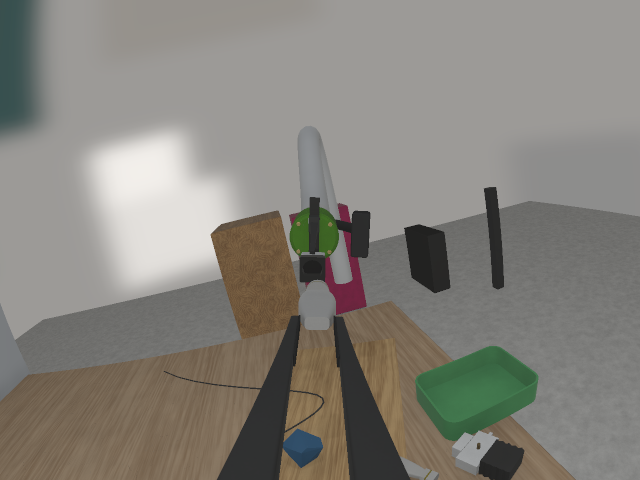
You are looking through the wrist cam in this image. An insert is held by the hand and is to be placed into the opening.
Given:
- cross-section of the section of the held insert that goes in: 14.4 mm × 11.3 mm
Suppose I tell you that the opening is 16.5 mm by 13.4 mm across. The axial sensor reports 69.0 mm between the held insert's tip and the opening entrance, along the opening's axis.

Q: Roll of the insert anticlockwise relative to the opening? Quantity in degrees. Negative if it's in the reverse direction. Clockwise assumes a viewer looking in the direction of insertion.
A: 0
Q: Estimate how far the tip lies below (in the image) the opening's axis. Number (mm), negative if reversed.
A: 0.4
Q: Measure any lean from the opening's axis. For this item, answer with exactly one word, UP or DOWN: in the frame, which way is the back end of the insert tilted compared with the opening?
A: UP
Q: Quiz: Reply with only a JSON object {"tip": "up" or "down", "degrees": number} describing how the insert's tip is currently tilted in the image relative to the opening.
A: {"tip": "down", "degrees": 6}
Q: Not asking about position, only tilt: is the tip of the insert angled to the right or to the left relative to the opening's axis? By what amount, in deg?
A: 0°
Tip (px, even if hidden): (317, 290)
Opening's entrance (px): (312, 269)
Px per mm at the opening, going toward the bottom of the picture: 1.2
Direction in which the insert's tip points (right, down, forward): [0.00, 0.01, 1.00]
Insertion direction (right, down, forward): [0.00, -0.10, 1.00]
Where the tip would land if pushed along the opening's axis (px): (317, 270)
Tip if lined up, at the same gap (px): (310, 290)
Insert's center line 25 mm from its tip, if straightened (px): (317, 302)
